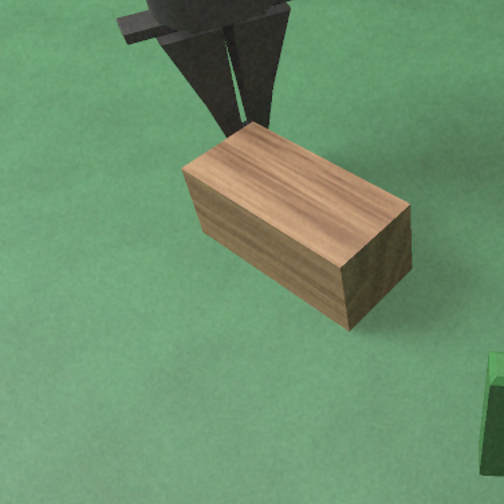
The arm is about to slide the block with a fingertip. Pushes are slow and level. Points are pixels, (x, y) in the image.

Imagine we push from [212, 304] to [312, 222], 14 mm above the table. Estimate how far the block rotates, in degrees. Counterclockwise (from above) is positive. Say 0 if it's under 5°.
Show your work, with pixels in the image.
In the image, it goes mostly right.
The center of mass is at [297, 219]. Projected to the push's height, it's at [300, 232].
The push's line passes through the center of mass.
Pushing right, through the center of mass, slides it with almost no turn.
Answer: 0
